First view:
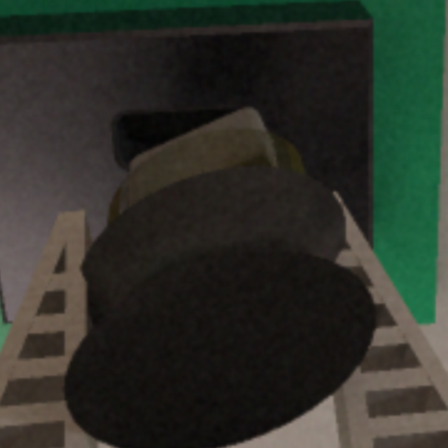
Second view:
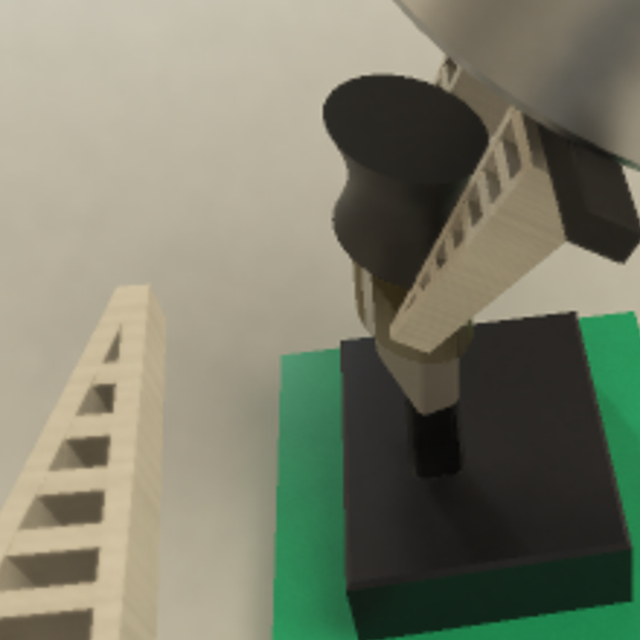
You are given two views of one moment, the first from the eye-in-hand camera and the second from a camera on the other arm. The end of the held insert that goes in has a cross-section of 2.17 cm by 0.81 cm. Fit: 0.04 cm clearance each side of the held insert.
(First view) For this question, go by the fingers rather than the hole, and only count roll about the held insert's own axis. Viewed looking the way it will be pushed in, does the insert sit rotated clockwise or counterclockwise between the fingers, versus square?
counterclockwise

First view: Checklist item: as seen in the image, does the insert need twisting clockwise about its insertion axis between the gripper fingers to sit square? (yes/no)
Yes

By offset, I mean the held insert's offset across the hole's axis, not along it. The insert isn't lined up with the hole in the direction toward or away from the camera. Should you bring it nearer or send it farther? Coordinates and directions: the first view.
Farther

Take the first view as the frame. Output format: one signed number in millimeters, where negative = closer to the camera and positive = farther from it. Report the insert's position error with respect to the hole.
-2.0

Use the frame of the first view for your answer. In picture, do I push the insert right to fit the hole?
No

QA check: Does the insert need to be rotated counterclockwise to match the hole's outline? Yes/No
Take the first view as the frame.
No

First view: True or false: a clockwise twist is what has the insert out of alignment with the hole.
False

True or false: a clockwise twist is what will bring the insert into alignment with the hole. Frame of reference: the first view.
True

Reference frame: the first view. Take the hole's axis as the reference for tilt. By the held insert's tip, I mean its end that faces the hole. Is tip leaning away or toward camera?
toward

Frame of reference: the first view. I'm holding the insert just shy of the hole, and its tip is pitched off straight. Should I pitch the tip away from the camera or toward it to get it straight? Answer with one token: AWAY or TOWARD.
AWAY
